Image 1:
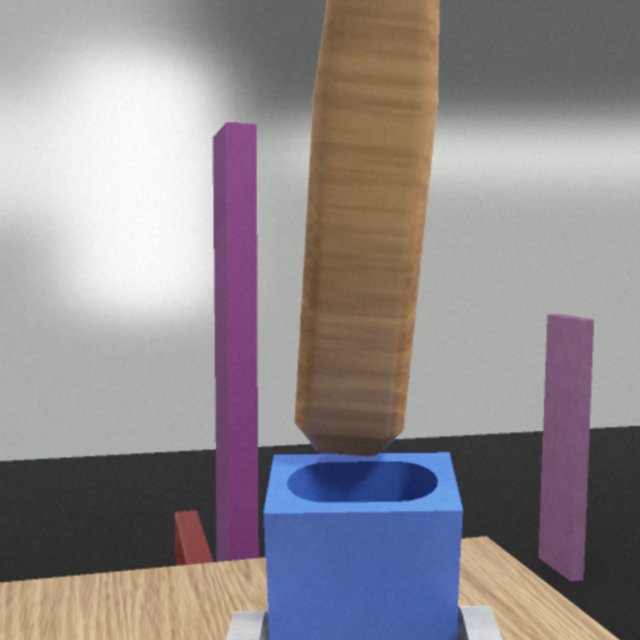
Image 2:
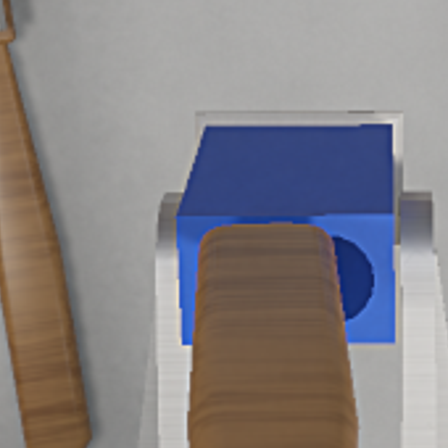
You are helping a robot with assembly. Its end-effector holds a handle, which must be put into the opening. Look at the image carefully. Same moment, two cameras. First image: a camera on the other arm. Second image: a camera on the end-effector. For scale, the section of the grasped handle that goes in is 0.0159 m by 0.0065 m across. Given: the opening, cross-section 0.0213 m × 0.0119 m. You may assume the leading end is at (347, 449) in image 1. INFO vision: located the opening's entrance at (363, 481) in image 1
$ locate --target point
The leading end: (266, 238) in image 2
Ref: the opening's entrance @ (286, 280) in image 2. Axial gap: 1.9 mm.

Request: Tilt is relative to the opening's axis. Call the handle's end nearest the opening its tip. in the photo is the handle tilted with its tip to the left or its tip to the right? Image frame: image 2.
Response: left
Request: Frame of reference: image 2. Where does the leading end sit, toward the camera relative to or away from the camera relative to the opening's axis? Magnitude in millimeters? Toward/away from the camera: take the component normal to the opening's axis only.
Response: 6 mm toward
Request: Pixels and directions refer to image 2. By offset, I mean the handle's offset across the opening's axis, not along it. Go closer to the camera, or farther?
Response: Farther.
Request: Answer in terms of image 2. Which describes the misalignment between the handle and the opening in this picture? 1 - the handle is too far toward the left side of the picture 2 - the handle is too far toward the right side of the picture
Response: 1
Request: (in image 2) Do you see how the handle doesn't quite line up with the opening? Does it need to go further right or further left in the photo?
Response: It needs to go further right.
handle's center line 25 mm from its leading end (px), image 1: (360, 285)
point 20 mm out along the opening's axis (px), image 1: (363, 348)
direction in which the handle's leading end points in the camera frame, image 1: [-0.10, 0.94, 0.34]
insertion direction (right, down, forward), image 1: [-0.02, 0.94, 0.35]
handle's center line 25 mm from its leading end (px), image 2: (269, 323)
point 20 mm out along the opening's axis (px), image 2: (277, 351)
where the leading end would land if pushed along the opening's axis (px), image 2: (267, 232)
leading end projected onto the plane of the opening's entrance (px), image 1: (347, 460)
